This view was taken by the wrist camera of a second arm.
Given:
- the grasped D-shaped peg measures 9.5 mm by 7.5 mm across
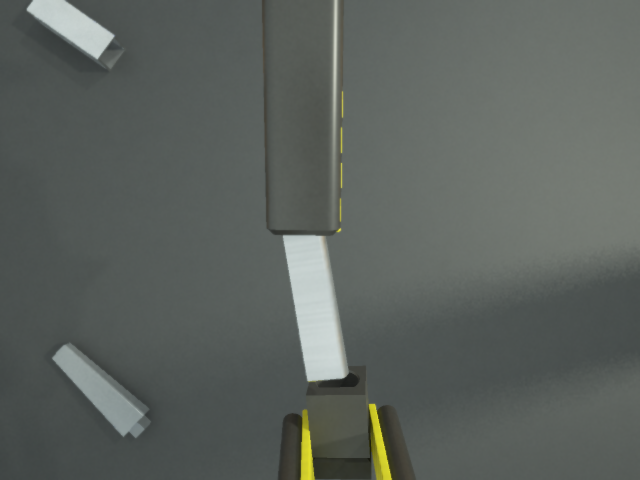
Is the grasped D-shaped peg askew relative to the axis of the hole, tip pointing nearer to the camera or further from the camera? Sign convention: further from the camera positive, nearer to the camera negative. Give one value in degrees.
-10
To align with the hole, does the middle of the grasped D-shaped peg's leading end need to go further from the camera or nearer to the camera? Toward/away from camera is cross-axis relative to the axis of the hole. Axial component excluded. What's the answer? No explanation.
Further
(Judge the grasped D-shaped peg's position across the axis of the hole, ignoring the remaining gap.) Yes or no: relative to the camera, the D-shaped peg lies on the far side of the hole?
No
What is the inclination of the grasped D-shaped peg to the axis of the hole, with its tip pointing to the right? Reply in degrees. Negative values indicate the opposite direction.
5
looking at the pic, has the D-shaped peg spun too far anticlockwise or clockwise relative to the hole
clockwise
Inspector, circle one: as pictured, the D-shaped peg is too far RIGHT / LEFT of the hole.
Left
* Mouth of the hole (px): [337, 379]
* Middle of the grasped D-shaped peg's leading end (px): [327, 376]
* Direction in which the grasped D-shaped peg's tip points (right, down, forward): [0.17, 0.99, 0.02]
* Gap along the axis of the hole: 0.008 m
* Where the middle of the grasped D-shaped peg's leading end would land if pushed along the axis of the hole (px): [330, 408]
